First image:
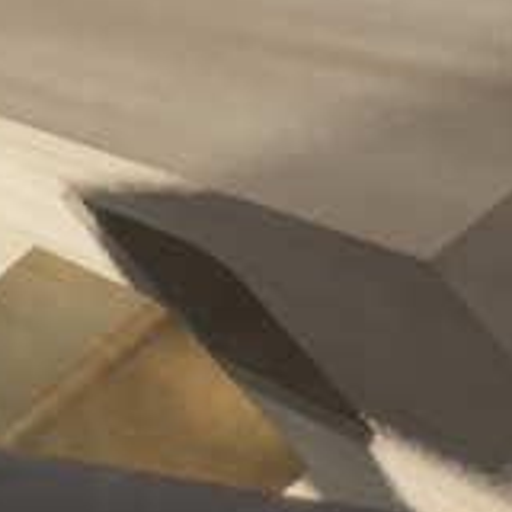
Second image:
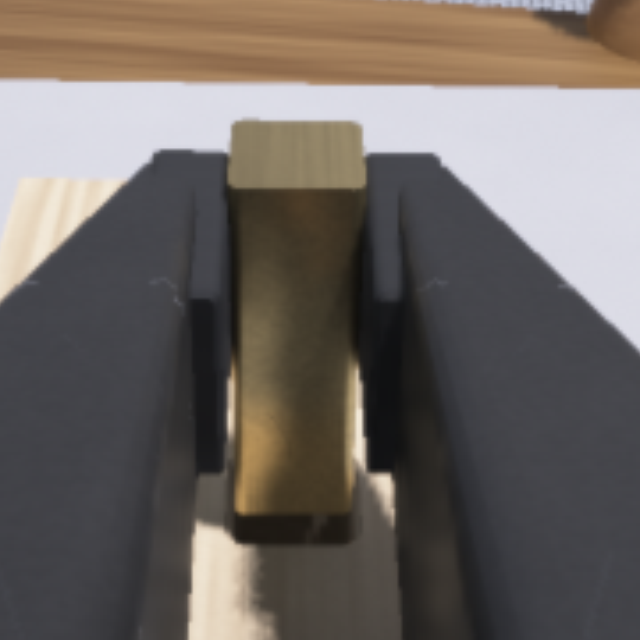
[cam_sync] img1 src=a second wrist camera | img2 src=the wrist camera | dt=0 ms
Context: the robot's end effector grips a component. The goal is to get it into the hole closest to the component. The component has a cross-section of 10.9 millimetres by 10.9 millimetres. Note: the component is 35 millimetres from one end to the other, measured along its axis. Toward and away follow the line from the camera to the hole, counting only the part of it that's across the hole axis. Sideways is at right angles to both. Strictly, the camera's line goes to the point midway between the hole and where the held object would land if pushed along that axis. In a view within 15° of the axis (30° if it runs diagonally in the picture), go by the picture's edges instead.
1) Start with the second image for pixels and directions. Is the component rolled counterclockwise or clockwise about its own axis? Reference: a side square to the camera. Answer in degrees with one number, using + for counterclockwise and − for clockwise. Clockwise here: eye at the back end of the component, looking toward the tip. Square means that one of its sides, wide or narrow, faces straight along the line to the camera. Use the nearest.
1
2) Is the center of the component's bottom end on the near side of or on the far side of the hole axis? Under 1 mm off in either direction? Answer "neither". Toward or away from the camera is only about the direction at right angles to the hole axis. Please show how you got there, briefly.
The second image: tip at (293,473), hole at (293,496)
The first image: tip at (163,351), hole at (211,315)
Let g be the gap along the axis, d the offset away from the second image's camera, and s the offset to the right in the second image
s ≈ 0.0 mm
In the second image it looks 2.1 mm out along the axis: 0.71 g + 0.7 d = 2.1
In the first image it looks 2.7 mm out along the axis: 0.97 g + 0.19 d - 0.14 s = 2.7
Solving: g = 2.7 mm, d = 0.2 mm
Answer: neither
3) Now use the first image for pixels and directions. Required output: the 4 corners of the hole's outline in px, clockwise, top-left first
(59,195), (217,258), (387,452), (207,362)
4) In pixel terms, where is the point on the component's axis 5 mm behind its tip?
(81,422)
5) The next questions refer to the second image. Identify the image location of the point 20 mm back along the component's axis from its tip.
(295,305)
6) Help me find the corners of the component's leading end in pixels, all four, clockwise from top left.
(237,435), (348,435), (352,514), (234,514)
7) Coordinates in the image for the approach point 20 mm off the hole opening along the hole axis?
(295,332)
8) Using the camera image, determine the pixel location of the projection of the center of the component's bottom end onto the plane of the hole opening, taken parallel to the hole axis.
(293,493)
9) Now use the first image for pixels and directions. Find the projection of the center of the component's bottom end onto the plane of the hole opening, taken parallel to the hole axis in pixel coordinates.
(207,313)
